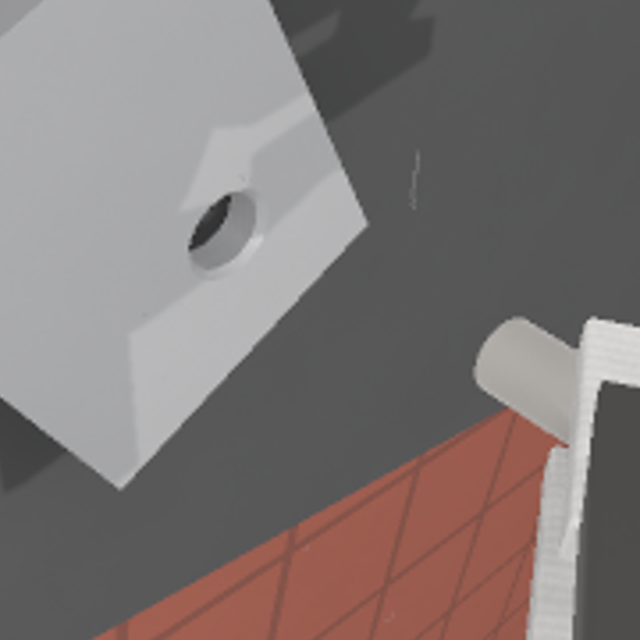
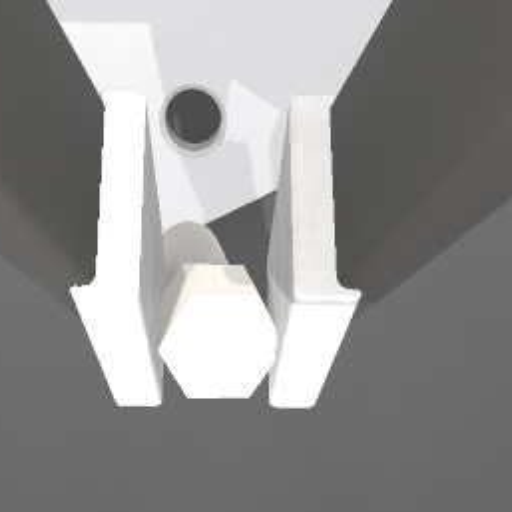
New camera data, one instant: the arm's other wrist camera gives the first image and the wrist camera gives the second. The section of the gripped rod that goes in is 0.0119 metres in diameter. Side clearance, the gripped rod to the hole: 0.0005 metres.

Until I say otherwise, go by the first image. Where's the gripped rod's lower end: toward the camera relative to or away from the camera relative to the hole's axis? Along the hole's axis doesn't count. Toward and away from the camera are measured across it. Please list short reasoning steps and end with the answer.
The first image: leading end at [504, 354], hole at [229, 235]
The second image: leading end at [188, 253], hole at [193, 122]
Let g be the gap along the axis, d the offset away from the first image's camera, and s the offset downward in the first image
s ≈ -7.5 mm
In the first image it looks 39.6 mm out along the axis: 0.82 g + 0.57 d + 0.01 s = 39.6
In the second image it looks 1.3 mm across the axis (right is positive): -0.65 d - 0.76 s = 1.3
Solving: g = 43.7 mm, d = 6.8 mm
=> away
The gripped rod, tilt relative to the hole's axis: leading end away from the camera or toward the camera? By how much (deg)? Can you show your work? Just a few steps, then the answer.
Leading end at [504, 354]
10 mm back along its center line: [555, 386]
If it were straight, that would be at [559, 390]
The difference has a component of 4.5 px toward the camera
At about 2.24 px/mm, that's 4.5 / 2.24 = 2.0 mm
Its rear end leans asin(2.0 / 10) = 12° that way, so its leading end points away from the camera
=> away, 12 degrees
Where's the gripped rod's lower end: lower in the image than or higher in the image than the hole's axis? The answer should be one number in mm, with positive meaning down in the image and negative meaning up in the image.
-7.5
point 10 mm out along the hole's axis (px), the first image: [280, 269]
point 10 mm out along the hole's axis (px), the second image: [191, 137]
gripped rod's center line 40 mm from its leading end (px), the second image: [221, 347]
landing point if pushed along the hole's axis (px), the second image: [194, 169]
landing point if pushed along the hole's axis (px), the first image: [280, 208]
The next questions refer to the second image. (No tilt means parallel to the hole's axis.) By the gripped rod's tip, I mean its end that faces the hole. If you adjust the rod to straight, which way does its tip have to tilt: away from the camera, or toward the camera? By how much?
Toward the camera, 8 degrees
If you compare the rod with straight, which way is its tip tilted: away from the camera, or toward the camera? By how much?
Away from the camera, 8 degrees
